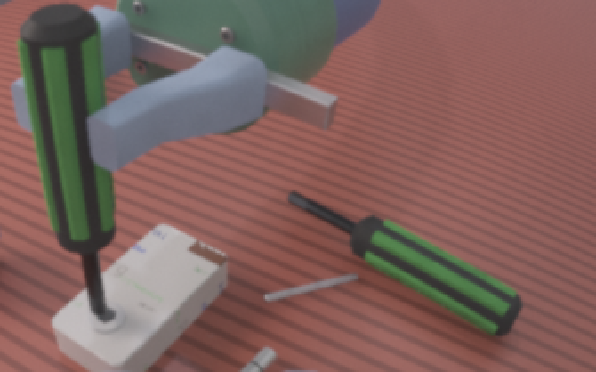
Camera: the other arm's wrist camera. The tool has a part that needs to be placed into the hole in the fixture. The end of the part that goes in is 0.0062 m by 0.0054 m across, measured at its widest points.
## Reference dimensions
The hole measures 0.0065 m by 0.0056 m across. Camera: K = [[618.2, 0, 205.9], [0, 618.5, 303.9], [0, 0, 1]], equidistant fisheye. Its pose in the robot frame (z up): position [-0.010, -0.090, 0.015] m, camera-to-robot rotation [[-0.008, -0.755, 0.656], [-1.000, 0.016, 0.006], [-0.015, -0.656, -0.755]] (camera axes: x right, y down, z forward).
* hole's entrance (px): [106, 315]
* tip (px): [98, 310]
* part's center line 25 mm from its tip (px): [91, 262]
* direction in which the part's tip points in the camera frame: [-0.03, 0.63, 0.77]
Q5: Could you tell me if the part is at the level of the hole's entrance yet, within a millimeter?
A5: yes
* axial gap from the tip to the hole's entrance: 0.3 mm
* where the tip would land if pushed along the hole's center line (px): [99, 310]
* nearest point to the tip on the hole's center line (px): [106, 314]
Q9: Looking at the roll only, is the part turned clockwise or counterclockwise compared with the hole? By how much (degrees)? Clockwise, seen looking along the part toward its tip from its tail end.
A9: Unclear from this view: probably between 14 degrees clockwise and 18 degrees counterclockwise. I'd look again from closer, or from another side.
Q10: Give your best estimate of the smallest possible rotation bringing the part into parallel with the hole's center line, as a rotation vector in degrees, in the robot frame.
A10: [-2, 2, 0]
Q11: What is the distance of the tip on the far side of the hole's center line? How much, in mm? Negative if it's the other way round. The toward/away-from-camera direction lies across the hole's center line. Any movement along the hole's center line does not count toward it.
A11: 2.8
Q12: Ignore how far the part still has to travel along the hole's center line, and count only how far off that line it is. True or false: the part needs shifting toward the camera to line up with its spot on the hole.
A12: True
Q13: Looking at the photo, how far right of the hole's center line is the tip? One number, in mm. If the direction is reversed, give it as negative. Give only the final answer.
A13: -2.2
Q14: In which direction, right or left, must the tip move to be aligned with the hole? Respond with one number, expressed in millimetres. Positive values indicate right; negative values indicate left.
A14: 2.2
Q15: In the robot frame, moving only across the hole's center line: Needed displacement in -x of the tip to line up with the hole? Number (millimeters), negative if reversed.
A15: 2.1
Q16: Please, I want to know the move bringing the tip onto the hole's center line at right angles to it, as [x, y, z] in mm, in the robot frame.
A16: [-2.1, -2.9, 0.0]
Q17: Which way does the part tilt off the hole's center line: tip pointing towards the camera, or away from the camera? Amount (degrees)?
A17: 2 degrees away
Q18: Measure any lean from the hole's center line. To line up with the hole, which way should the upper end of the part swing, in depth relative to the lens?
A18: Away from the lens
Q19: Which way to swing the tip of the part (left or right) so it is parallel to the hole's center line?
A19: right
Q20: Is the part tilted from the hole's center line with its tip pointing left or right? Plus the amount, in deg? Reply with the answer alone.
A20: 2 degrees left
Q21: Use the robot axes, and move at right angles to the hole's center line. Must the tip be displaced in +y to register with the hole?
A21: no
